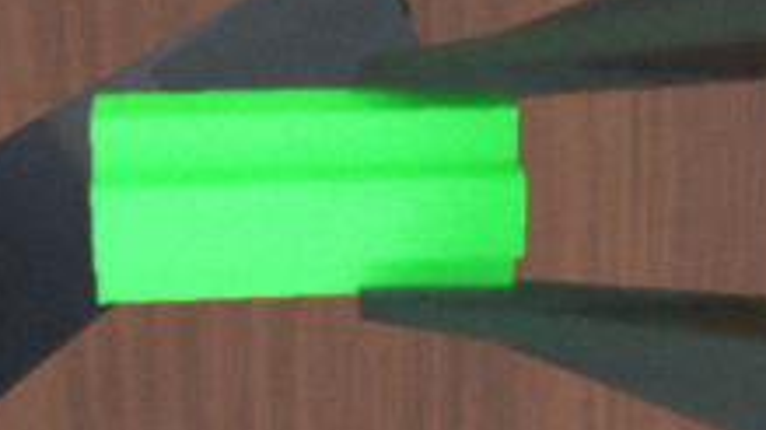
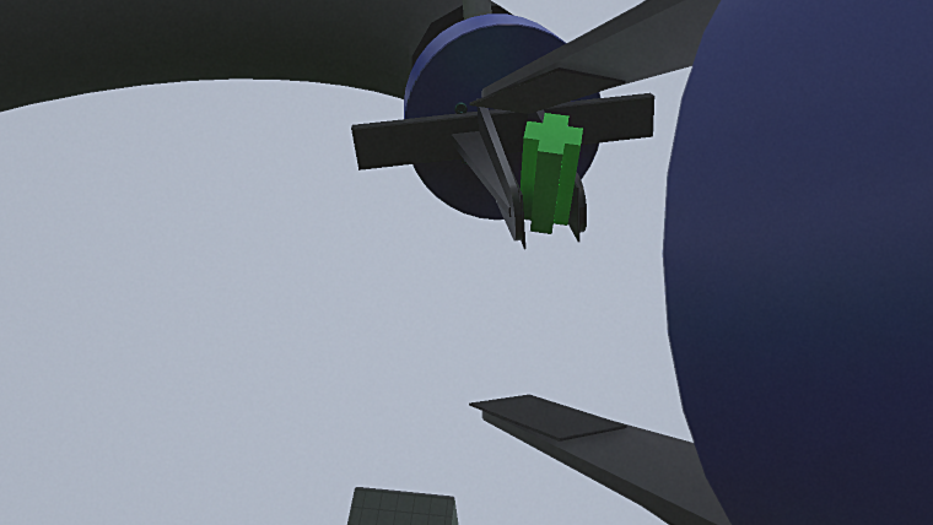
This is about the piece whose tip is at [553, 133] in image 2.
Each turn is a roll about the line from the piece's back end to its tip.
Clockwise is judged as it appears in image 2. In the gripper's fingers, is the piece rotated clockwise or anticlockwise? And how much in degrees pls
clockwise, 18°
